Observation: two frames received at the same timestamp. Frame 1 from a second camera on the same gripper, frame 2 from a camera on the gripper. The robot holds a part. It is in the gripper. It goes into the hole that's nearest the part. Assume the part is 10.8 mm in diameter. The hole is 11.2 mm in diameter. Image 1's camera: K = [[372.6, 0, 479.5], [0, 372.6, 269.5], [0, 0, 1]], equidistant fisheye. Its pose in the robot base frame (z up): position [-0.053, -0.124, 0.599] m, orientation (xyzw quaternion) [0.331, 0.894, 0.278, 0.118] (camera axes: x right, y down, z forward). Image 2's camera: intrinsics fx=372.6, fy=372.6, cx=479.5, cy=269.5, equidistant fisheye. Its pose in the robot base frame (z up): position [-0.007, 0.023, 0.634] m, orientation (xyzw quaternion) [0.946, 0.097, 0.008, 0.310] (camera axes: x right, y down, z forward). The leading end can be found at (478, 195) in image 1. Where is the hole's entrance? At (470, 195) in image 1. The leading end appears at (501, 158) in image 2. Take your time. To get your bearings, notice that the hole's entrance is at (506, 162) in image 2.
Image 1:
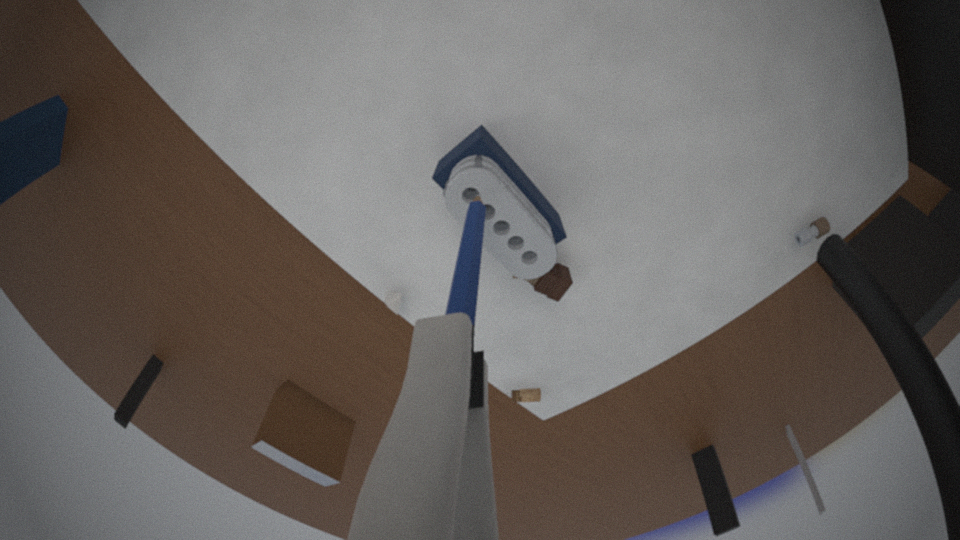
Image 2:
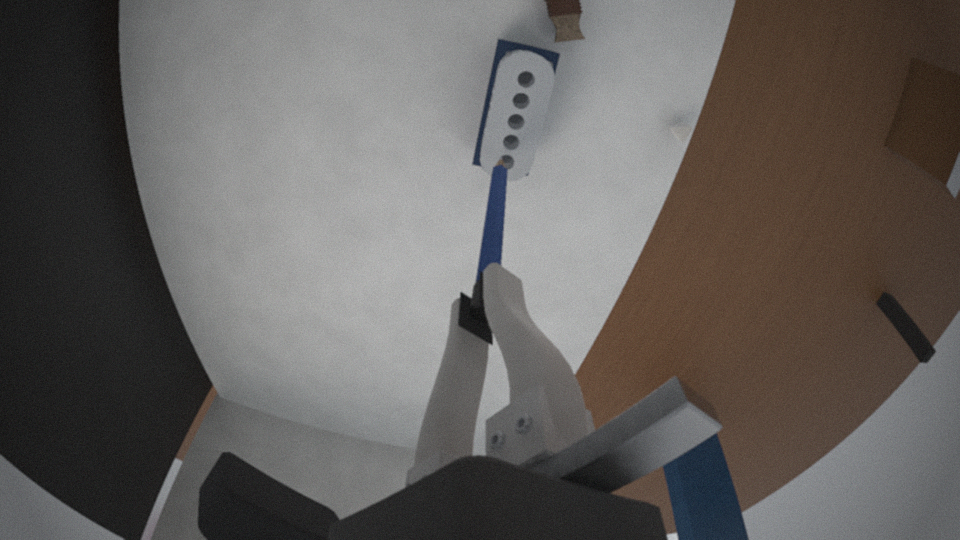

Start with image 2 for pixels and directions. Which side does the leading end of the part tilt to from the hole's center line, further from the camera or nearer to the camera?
nearer
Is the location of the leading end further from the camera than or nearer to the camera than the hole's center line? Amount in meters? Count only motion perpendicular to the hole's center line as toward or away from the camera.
0.0036 m nearer
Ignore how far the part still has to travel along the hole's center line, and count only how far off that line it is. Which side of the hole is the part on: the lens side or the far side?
the lens side
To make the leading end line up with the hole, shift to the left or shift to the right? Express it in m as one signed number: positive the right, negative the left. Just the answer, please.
0.0035
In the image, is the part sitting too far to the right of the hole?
No
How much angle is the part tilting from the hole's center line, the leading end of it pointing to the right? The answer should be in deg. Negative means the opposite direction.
3
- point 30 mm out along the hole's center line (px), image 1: (468, 217)
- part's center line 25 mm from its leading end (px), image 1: (476, 210)
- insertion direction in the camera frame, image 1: [0.03, -0.57, 0.82]
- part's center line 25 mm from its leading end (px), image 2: (499, 173)
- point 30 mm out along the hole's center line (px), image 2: (507, 178)
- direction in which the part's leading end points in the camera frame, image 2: [0.09, -0.64, 0.77]
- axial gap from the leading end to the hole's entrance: 0.0009 m
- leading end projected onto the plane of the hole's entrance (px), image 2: (501, 157)
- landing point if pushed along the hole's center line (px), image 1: (478, 194)
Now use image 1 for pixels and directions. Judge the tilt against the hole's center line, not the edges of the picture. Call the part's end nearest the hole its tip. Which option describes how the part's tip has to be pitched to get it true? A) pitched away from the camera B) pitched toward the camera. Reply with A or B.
B
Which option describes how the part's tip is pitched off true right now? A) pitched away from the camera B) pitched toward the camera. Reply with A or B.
A
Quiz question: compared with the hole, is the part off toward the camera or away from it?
Toward it
